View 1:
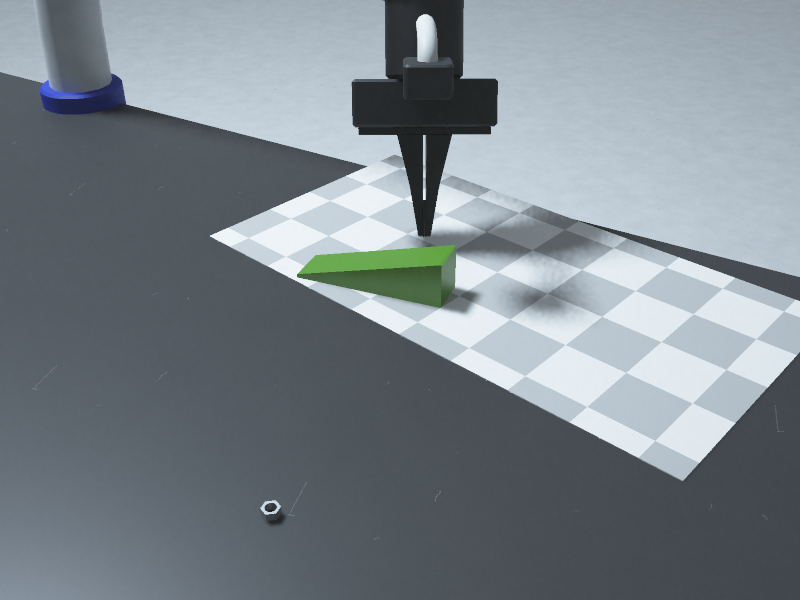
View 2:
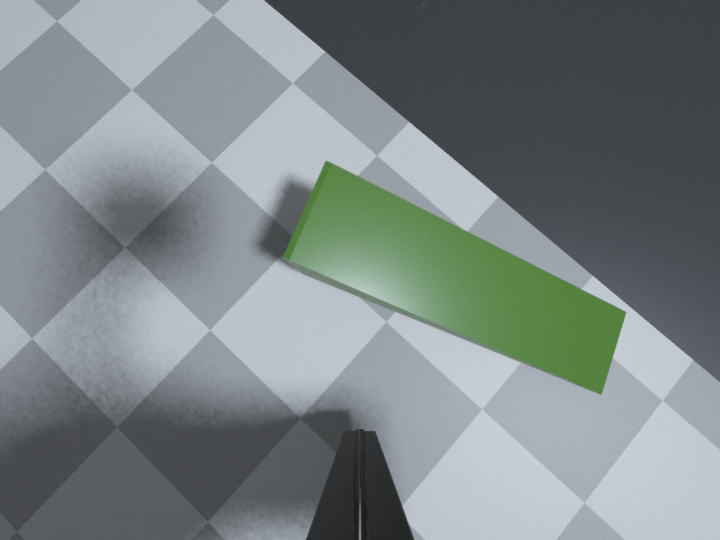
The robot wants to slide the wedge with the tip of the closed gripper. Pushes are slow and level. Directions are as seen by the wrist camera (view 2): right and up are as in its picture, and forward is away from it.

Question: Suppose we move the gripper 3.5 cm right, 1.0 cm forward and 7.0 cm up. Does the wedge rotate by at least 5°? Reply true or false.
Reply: true

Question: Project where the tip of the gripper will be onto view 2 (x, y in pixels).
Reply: (459, 235)

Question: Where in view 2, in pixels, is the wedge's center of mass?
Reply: (425, 272)

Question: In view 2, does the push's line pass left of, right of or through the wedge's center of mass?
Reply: Right of it

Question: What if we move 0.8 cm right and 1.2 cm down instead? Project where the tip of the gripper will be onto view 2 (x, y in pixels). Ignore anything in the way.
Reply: (384, 483)

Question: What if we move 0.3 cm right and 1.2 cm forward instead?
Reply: (369, 431)

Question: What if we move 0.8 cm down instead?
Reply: (359, 472)
